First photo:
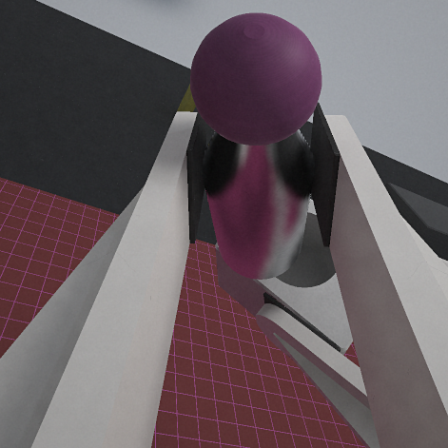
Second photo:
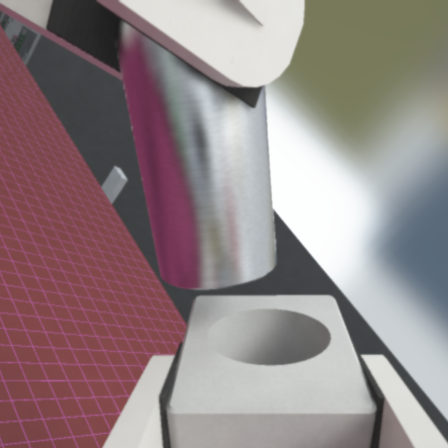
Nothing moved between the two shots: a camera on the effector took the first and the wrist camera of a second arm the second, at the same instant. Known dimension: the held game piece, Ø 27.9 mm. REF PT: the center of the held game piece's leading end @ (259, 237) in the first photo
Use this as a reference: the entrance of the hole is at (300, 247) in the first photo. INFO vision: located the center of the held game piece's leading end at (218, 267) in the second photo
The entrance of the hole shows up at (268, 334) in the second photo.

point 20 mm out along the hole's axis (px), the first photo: (307, 219)
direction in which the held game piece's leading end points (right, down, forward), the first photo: [0.05, 0.59, 0.81]
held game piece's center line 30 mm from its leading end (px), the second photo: (200, 129)
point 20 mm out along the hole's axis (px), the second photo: (270, 250)
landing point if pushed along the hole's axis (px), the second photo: (220, 316)
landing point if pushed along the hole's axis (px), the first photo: (258, 254)
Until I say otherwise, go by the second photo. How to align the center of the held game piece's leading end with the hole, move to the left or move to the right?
right
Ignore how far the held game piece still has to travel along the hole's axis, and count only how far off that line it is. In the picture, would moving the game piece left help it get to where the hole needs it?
No
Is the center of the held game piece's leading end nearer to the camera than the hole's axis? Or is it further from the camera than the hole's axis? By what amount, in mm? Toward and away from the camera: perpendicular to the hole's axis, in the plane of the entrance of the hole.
further, 10 mm
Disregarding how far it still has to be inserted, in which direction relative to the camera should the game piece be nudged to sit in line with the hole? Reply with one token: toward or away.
toward
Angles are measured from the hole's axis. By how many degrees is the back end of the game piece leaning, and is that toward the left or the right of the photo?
5°, toward the left.
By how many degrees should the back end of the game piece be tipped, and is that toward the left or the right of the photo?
5°, toward the right.
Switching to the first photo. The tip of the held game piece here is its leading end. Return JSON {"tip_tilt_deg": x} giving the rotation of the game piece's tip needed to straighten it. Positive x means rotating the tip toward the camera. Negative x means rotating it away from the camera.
{"tip_tilt_deg": 5}
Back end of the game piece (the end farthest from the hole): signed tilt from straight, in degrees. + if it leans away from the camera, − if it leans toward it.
-5°
